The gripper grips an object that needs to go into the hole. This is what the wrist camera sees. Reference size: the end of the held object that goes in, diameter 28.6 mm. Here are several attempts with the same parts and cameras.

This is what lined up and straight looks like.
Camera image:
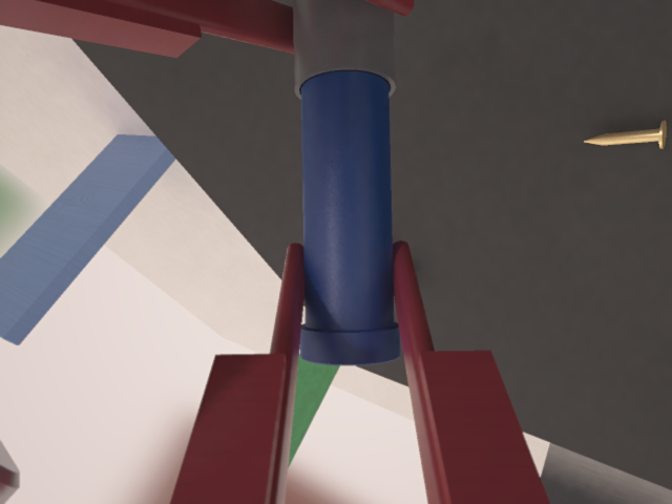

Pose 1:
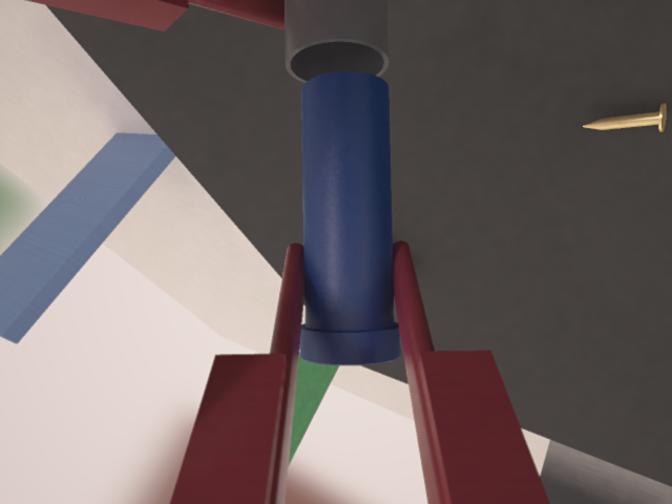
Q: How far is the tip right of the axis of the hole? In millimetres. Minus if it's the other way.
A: +2.4
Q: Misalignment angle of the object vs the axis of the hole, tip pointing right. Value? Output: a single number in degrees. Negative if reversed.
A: 0
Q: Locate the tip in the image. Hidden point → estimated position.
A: (344,91)
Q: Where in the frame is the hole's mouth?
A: (337,66)
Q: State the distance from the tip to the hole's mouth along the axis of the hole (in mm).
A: 6.7 mm

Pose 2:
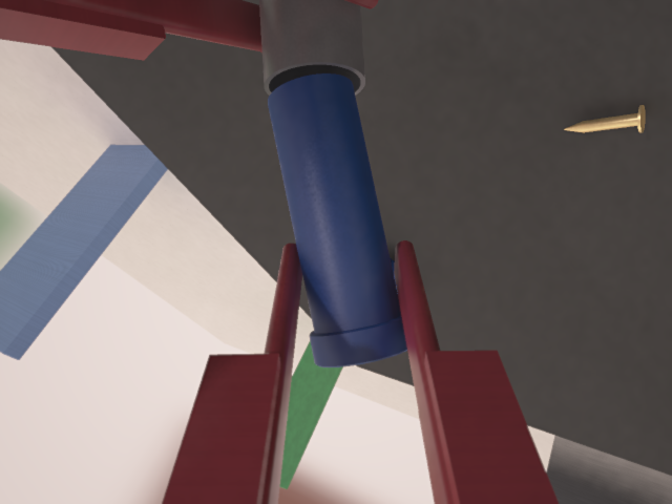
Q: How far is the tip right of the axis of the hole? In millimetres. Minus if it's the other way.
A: -1.7
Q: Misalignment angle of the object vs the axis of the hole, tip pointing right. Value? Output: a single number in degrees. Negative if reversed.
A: -8
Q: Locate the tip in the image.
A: (310,95)
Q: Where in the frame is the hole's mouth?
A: (315,86)
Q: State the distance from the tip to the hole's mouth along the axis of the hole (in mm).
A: 2.2 mm

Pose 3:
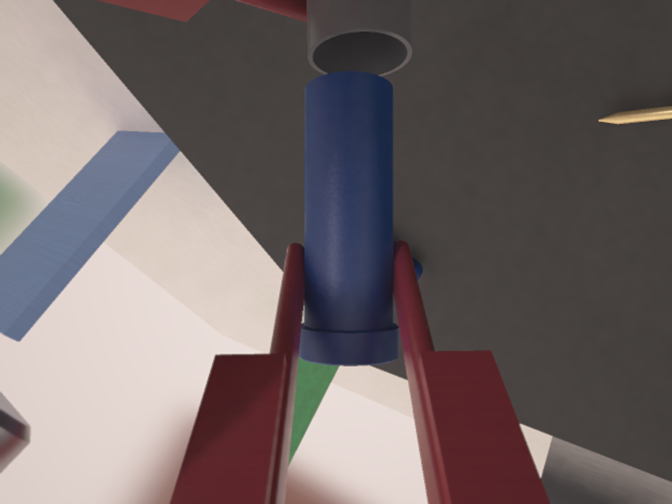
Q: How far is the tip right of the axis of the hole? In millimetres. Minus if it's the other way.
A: -3.7
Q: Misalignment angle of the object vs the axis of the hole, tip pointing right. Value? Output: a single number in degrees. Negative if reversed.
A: +1
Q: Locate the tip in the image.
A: (348,90)
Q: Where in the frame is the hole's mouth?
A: (359,57)
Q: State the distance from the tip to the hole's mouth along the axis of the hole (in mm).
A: 8.9 mm

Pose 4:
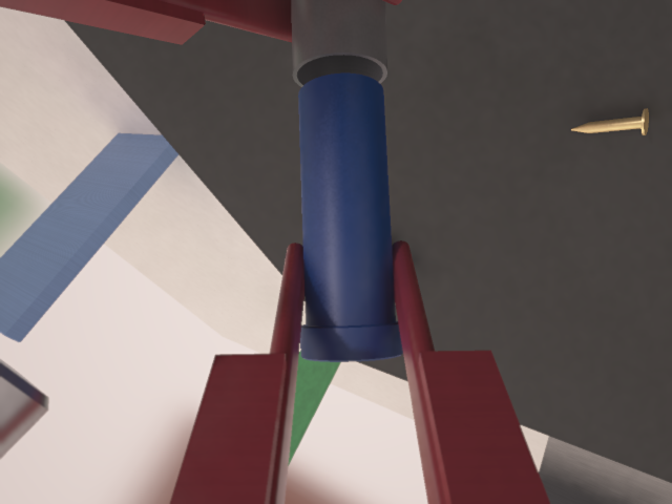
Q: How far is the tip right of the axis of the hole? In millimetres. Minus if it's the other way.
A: +0.3
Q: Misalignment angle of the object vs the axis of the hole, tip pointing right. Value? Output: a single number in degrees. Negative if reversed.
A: -1
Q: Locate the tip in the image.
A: (341,95)
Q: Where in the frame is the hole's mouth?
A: (339,76)
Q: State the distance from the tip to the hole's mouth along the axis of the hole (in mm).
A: 8.8 mm

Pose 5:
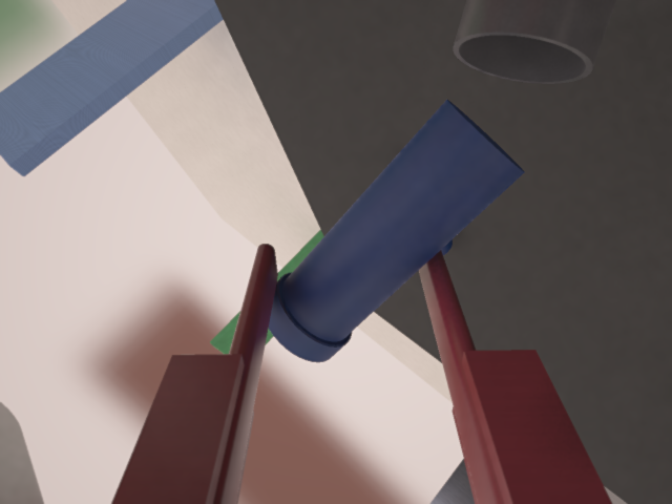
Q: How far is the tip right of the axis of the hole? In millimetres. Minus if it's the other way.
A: -2.3
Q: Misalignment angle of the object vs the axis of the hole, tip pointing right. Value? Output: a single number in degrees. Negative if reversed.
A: +29
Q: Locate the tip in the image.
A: (485,135)
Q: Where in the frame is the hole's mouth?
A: (519,60)
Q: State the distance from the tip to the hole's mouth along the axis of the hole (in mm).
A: 17.6 mm

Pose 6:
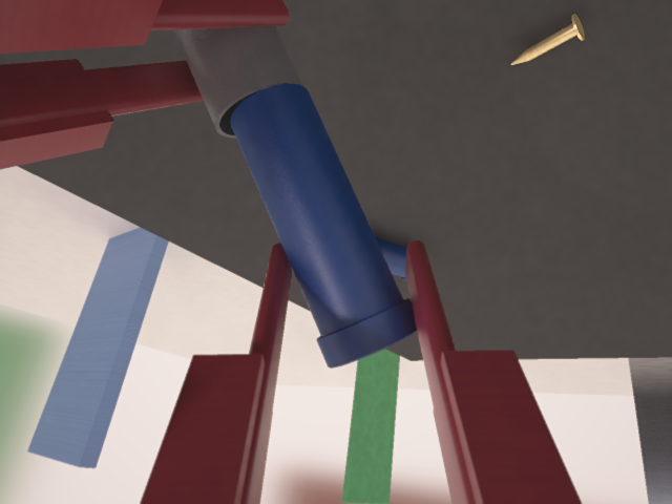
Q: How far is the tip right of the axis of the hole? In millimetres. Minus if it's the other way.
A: +3.1
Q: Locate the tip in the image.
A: (270,110)
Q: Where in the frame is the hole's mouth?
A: (261,112)
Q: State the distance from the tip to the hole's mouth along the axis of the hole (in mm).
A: 0.9 mm

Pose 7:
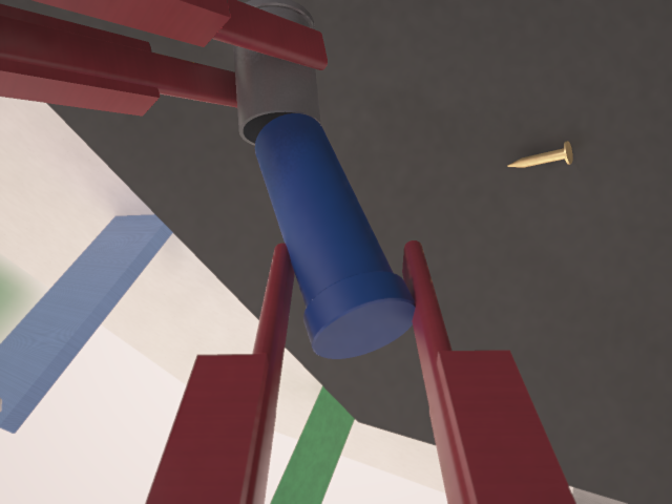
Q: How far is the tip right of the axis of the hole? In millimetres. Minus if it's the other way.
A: +3.5
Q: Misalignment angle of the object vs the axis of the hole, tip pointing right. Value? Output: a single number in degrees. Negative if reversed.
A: -11
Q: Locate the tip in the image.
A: (290,144)
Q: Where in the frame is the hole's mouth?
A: (280,131)
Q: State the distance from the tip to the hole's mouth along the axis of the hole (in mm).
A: 6.8 mm
